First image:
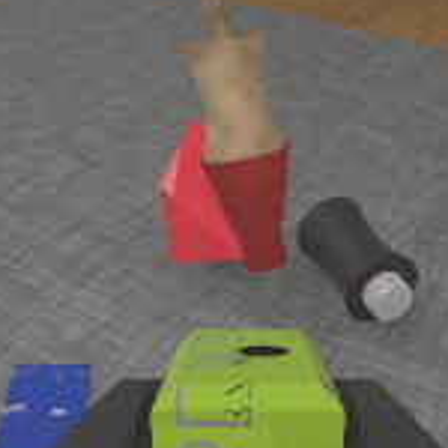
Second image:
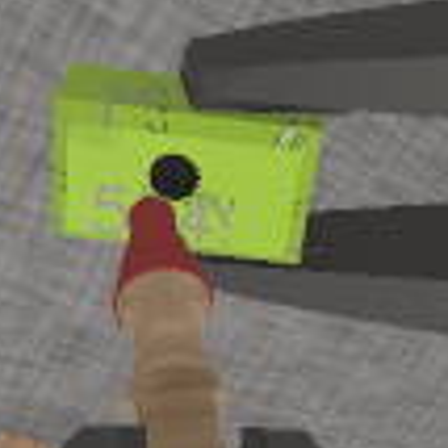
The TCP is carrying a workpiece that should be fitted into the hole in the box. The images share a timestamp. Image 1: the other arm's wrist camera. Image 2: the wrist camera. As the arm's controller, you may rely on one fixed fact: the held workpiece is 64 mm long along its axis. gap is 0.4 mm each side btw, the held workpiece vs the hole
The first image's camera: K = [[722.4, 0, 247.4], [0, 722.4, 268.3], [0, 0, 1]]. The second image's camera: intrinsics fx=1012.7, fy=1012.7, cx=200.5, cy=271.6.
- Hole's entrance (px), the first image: [263, 351]
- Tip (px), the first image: [266, 264]
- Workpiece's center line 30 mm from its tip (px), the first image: [223, 47]
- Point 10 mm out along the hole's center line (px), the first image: [263, 280]
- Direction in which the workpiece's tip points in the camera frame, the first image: [0.19, 0.93, 0.32]
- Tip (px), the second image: [151, 213]
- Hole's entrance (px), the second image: [174, 177]
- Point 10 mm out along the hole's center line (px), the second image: [167, 211]
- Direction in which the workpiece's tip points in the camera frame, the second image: [-0.12, -0.70, 0.71]
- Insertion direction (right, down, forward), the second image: [0.07, -0.53, 0.84]
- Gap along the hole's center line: 12.0 mm
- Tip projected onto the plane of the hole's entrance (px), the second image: [160, 172]
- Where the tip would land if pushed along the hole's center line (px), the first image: [266, 348]
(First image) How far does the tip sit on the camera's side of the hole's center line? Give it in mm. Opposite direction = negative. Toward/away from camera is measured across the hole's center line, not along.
-1.9
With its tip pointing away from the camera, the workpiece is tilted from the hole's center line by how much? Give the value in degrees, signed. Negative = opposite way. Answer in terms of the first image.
13
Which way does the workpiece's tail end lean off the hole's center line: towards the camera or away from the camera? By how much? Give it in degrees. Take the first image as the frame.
Towards, 13 degrees
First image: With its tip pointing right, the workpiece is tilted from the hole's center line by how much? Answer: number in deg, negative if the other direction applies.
11
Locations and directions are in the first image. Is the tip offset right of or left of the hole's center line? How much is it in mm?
Right, 0.4 mm
